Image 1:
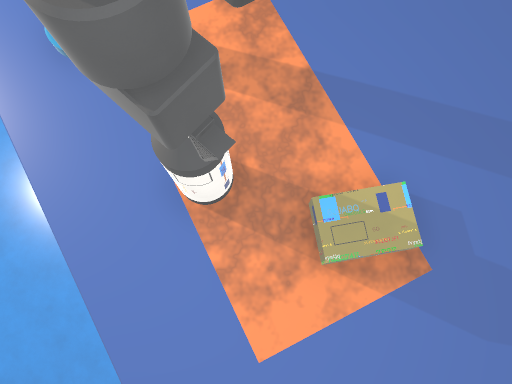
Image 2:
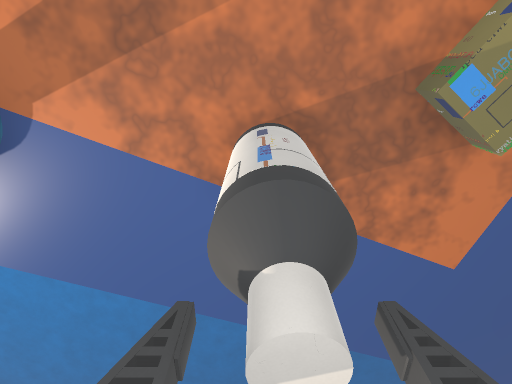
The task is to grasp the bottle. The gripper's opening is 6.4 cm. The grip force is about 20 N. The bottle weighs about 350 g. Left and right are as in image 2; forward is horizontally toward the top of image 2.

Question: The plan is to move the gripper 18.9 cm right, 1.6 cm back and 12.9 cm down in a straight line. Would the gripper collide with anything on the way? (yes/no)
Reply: yes
